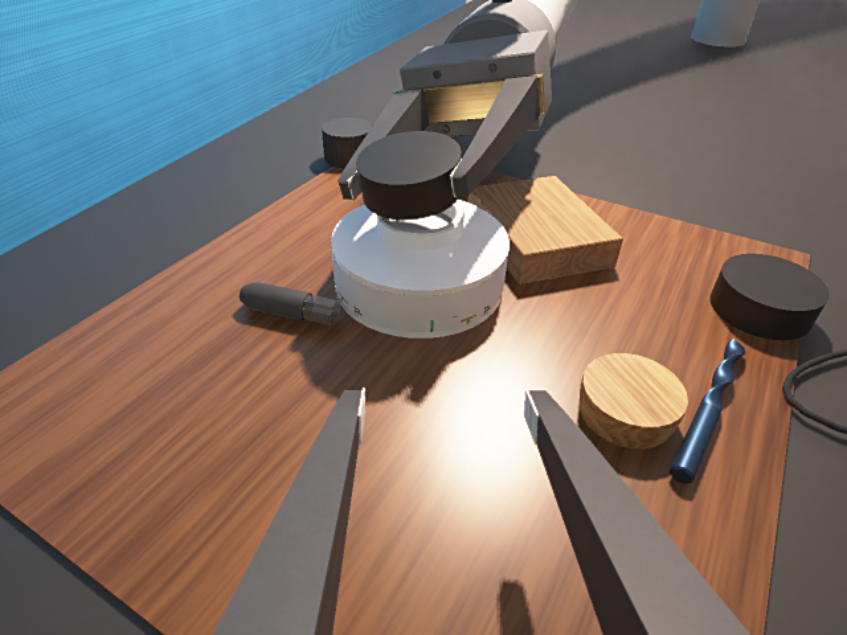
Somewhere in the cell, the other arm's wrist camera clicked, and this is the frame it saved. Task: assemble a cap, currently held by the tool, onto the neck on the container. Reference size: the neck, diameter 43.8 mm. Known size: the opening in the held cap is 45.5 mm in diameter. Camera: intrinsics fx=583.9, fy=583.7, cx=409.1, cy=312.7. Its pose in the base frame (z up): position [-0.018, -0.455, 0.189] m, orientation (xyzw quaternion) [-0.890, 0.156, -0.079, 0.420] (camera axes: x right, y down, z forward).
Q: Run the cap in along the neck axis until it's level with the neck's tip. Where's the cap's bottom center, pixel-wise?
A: (412, 214)
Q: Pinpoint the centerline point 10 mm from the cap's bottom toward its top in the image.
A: (410, 173)
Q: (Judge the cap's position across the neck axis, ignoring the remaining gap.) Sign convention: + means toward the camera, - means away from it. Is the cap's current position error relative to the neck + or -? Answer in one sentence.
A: The error is +.
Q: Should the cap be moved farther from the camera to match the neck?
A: Yes
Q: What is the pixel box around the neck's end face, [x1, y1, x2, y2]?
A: [378, 191, 462, 233]
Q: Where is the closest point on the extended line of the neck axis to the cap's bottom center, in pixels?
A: (421, 188)
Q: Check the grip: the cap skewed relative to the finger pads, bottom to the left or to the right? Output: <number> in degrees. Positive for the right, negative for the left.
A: -7.0
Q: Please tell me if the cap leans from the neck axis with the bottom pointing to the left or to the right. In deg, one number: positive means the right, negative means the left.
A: 7.2
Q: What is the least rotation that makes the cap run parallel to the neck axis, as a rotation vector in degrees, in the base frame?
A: [-2, 8, 0]
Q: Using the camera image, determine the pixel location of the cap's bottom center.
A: (412, 191)
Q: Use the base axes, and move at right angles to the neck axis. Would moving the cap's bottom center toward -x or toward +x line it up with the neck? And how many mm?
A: +x, 5 mm
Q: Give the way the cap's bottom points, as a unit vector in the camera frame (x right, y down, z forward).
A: [0.12, 0.72, 0.69]
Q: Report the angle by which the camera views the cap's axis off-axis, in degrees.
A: 58.3°
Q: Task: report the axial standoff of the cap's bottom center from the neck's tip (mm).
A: 12 mm
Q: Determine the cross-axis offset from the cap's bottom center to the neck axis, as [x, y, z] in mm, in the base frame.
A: [4.9, 1.5, 0.0]
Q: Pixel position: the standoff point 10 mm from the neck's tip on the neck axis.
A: (421, 192)
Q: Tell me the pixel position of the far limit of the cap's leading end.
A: (413, 165)
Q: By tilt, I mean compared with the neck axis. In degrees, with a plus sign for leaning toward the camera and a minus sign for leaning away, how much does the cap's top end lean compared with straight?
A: +4.4°
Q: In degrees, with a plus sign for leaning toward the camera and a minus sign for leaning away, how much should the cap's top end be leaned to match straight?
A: -4.4°
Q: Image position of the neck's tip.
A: (420, 211)
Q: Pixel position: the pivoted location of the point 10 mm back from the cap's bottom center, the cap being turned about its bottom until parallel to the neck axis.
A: (413, 172)
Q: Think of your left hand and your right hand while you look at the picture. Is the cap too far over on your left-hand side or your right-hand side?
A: It's too far over on the left-hand side.
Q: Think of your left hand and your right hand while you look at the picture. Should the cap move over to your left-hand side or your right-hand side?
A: It should move over to the right-hand side.
